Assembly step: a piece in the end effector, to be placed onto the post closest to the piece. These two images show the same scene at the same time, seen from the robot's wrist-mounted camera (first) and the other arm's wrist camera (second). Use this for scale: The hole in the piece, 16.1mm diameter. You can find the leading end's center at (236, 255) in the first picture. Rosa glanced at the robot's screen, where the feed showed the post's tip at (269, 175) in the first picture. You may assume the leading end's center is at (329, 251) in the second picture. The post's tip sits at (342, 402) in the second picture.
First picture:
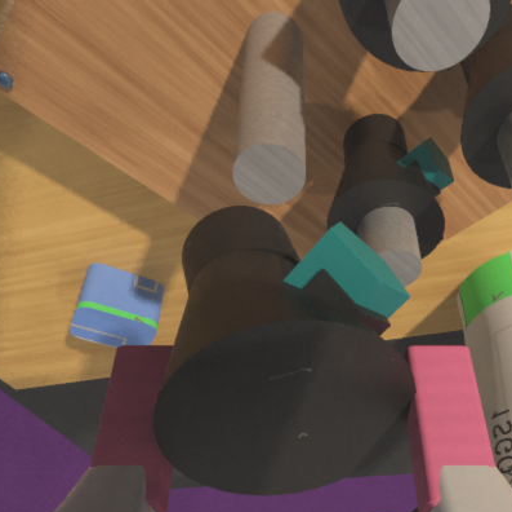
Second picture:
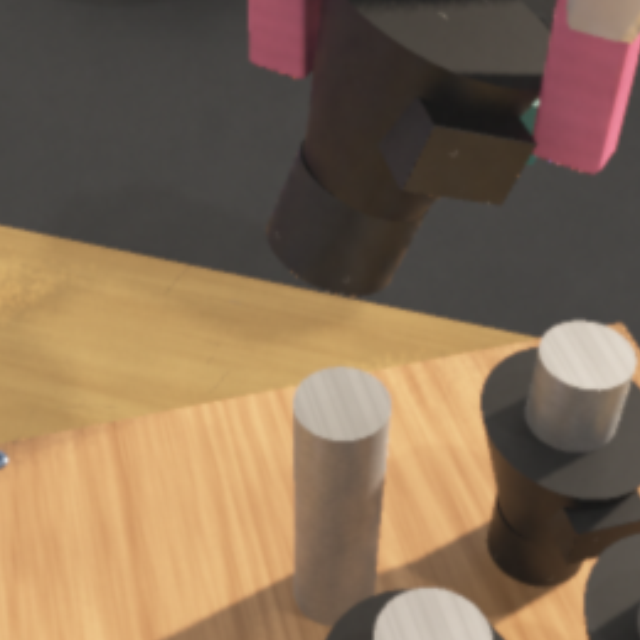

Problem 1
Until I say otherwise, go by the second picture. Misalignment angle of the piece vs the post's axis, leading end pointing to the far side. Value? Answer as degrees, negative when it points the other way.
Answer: -5
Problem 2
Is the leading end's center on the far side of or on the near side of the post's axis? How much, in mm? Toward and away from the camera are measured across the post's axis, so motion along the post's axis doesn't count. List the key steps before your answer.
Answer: The second picture: leading end at (329, 251), post at (342, 402)
The first picture: leading end at (236, 255), post at (269, 175)
Let g be the gap along the axis, d the offset away from the second picture's camera, and s the offset to the right in the second picture
s ≈ -2.7 mm
In the second picture it looks 22.0 mm out along the axis: 0.66 g + 0.75 d + 0.01 s = 22.0
In the first picture it looks 14.0 mm out along the axis: 0.62 g - 0.66 d - 0.42 s = 14.0
Solving: g = 26.9 mm, d = 5.7 mm
So: far side, 5.7 mm
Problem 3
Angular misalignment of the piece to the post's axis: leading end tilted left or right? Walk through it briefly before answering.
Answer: Leading end at (329, 251)
30 mm back along its center line: (413, 74)
If it were straight, that would be at (334, 69)
The difference has a component of 80.3 px right
At about 7.86 px/mm, that's 80.3 / 7.86 = 10.2 mm
Its tail end leans asin(10.2 / 30) = 20° that way, so its leading end points left
So: left
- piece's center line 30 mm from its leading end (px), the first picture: (276, 369)
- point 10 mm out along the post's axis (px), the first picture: (268, 207)
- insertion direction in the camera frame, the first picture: [0.00, -0.84, 0.55]
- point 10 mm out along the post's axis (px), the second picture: (344, 359)
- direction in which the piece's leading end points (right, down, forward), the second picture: [-0.34, 0.69, 0.64]
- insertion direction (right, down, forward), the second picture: [0.01, 0.69, 0.73]
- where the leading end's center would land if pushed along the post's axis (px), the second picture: (326, 376)
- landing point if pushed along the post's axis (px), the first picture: (244, 161)
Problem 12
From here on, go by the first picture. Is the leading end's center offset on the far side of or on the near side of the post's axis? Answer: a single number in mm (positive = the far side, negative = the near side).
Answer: -3.1
